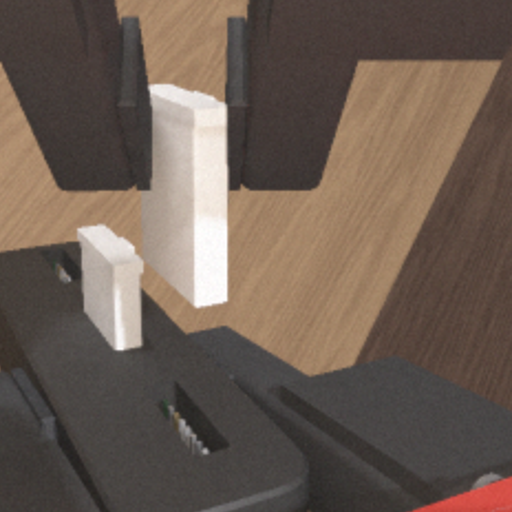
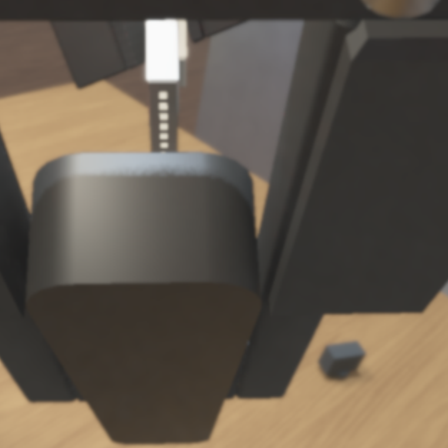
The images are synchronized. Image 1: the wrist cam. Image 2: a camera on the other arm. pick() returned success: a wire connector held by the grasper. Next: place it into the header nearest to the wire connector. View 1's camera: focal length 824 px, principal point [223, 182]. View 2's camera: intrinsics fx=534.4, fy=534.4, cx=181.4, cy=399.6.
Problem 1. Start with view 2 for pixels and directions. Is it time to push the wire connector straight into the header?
Yes. It's lined up and straight, so slide it straight in.

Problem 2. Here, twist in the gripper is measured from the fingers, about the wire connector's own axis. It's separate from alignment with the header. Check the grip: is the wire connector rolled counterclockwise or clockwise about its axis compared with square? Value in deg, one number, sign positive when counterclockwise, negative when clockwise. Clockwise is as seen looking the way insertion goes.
25
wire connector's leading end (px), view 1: [182, 280]
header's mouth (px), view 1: [184, 414]
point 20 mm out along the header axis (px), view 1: [182, 280]
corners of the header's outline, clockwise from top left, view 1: [142, 386], [174, 379], [232, 446], [195, 456]
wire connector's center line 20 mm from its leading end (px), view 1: [180, 131]
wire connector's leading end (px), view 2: [163, 131]
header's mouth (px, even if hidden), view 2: [165, 247]
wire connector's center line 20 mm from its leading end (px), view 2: [162, 29]
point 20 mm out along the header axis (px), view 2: [163, 131]
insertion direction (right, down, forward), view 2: [0.02, 0.97, -0.25]
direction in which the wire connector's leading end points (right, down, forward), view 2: [0.02, 0.97, -0.25]
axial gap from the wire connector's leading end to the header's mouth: 20.0 mm
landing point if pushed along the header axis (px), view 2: [165, 247]
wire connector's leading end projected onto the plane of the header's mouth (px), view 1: [184, 414]

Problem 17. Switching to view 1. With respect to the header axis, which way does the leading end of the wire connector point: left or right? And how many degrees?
0°
